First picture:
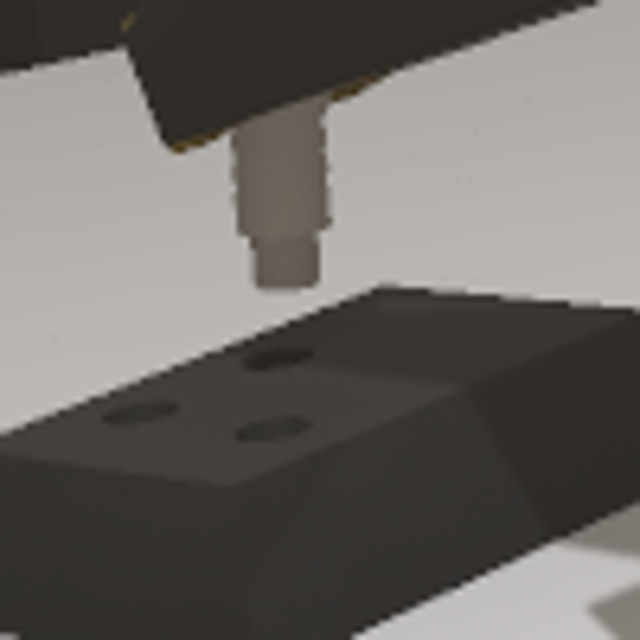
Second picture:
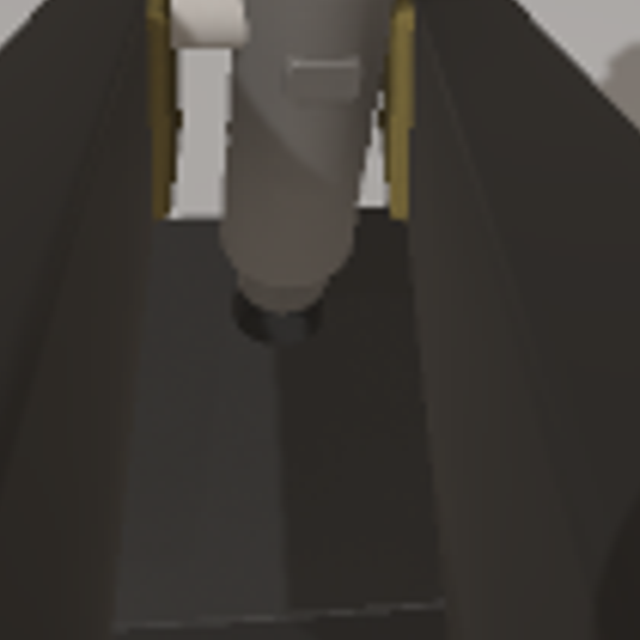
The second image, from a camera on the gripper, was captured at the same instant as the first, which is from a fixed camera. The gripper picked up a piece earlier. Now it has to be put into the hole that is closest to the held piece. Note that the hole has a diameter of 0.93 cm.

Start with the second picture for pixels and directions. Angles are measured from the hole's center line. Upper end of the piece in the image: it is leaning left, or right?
right

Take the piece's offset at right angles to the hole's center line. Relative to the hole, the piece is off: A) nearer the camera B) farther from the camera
A

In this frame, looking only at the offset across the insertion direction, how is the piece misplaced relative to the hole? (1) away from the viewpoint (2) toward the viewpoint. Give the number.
2

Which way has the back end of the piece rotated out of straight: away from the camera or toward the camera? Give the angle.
Toward the camera, 3°

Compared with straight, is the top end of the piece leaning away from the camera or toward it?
Toward

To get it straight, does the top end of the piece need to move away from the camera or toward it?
Away
